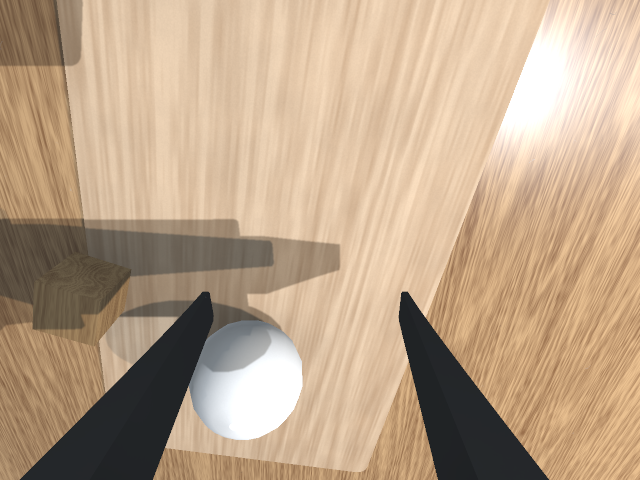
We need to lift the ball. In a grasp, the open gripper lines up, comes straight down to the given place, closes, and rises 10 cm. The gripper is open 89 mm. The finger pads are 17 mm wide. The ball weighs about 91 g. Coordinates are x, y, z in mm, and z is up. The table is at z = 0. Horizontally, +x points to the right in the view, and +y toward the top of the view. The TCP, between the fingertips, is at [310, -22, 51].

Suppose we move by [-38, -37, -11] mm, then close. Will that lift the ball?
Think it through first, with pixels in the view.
Open fingertips: [157, 346] and [319, 347]
Their height above the table: 40 mm
Way in: clear.
The fingers overlap it by 19 mm from their tips.
They meet a corner or a slope.
That's too steep for friction to hold.
Answer: No.

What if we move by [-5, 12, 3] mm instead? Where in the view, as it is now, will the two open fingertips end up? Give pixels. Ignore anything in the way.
[194, 287] and [392, 287]

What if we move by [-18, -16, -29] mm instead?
[199, 296] and [356, 296]

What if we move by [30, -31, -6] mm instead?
[279, 346] and [449, 346]
